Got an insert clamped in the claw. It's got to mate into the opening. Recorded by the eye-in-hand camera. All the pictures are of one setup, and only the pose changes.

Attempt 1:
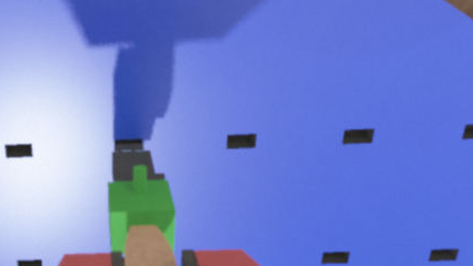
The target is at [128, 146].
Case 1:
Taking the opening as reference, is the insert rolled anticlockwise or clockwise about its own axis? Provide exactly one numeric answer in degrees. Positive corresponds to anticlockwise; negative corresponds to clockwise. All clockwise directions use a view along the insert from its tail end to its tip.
0
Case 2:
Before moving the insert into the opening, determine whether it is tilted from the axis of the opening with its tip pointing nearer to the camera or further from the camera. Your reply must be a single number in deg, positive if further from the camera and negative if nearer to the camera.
0

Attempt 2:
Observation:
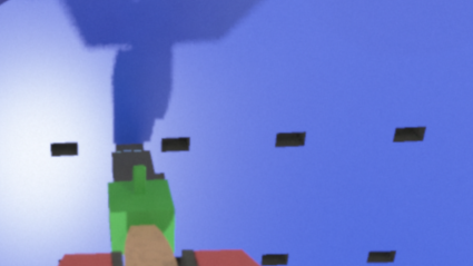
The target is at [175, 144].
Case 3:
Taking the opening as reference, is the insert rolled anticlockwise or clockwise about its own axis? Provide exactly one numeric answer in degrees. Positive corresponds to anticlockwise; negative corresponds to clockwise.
1
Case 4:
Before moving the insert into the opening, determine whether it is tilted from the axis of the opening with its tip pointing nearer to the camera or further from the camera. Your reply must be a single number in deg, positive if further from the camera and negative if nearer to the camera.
0

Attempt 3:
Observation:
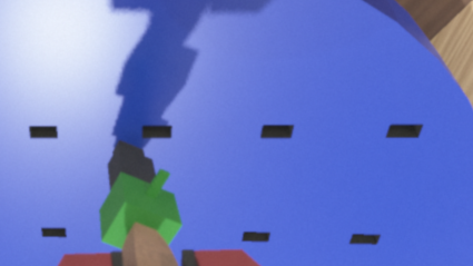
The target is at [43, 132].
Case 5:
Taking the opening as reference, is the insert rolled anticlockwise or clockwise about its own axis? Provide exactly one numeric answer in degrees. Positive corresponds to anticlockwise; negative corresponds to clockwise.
-27
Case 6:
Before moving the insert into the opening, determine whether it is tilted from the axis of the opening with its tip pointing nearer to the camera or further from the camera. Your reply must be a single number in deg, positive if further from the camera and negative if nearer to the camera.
13

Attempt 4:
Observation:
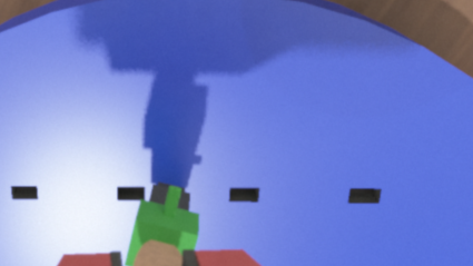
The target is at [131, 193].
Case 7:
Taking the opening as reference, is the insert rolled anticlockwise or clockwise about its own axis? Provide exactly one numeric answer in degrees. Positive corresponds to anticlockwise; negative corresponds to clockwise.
-12
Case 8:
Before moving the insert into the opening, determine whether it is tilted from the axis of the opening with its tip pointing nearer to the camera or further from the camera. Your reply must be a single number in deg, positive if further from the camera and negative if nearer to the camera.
6

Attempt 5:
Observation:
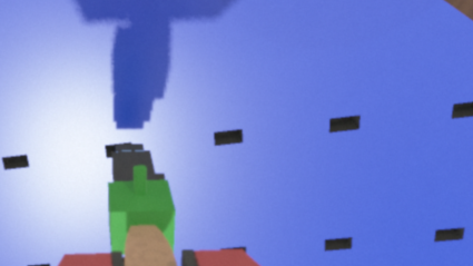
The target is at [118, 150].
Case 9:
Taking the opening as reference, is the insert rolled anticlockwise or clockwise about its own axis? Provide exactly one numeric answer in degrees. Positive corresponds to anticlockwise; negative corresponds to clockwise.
-6
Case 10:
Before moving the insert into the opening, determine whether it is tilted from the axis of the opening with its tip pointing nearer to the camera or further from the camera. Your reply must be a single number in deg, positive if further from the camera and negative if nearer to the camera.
0
